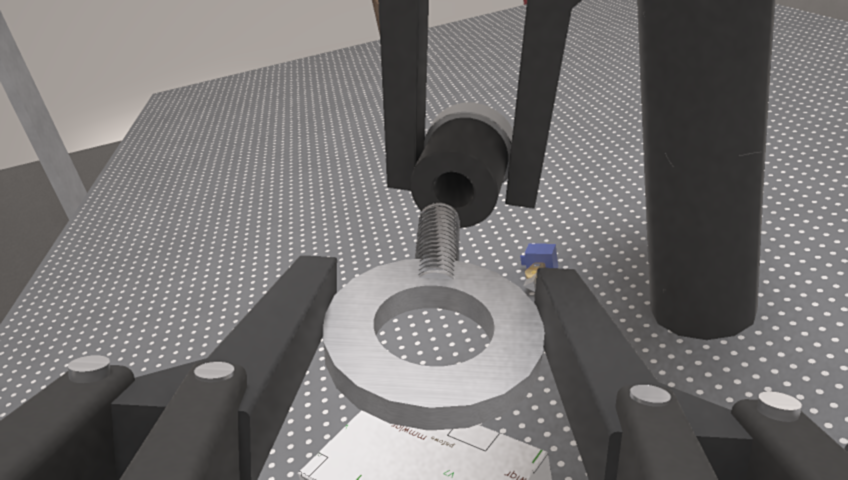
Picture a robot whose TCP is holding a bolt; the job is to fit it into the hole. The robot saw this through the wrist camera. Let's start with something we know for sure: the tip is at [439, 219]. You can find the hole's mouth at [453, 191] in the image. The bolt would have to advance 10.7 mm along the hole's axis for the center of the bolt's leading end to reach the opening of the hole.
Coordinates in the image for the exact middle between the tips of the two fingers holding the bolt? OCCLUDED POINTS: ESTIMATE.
[435, 288]
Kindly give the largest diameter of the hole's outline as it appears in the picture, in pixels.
41 px
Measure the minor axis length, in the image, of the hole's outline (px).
35 px
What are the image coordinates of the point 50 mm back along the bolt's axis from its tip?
[431, 370]
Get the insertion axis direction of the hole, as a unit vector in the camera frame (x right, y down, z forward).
[0.23, -0.54, 0.81]
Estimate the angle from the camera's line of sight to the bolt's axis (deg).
33°
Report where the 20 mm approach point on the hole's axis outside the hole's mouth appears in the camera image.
[436, 233]
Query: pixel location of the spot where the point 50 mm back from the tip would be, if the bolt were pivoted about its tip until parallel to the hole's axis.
[381, 362]
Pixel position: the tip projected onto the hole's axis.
[444, 212]
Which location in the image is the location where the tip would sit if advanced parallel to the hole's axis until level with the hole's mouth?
[448, 197]
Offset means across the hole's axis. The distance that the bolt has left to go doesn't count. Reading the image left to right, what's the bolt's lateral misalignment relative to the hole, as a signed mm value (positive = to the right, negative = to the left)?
-0.6 mm
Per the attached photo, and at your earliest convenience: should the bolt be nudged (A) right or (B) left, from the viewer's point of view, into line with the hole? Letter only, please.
A
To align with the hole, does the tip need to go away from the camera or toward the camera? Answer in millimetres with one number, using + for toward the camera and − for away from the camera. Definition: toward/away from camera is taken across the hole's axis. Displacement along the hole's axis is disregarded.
2.4
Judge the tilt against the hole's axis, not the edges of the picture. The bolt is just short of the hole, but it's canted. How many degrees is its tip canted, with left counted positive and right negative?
+10°
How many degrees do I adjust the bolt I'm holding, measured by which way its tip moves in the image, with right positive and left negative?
10°
